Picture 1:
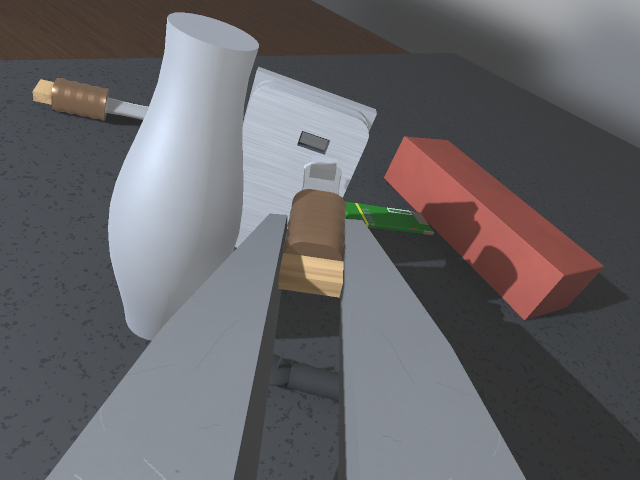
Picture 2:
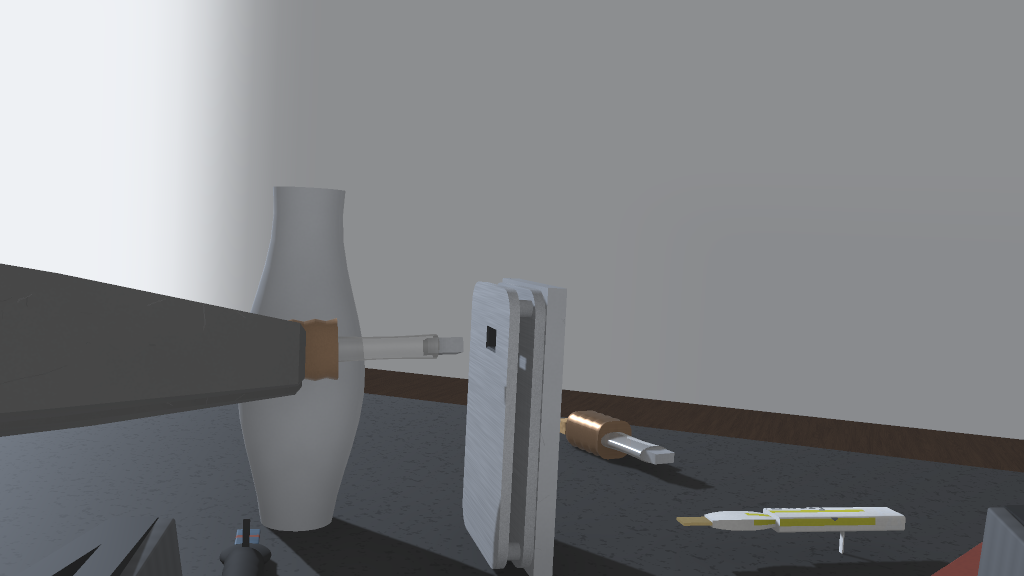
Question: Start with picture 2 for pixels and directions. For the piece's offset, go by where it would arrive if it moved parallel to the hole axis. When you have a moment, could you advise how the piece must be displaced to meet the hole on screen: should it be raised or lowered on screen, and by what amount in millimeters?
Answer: Raised, 2.2 mm
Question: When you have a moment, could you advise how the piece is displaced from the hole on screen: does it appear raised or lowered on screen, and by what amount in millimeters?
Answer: Lowered, 2.2 mm
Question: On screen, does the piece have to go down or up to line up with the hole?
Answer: Up
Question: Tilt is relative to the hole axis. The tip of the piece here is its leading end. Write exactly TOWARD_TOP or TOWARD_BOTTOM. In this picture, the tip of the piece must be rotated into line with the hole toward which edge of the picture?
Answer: TOWARD_BOTTOM
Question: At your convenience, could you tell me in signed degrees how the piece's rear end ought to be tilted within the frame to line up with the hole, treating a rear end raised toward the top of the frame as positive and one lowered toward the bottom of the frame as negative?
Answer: +3°
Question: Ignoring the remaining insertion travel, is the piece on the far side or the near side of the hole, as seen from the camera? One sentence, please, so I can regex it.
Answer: It is on the near side.
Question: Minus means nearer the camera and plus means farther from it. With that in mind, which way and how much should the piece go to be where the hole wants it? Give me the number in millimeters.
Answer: +5.4 mm
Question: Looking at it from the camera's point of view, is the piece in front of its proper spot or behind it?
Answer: front
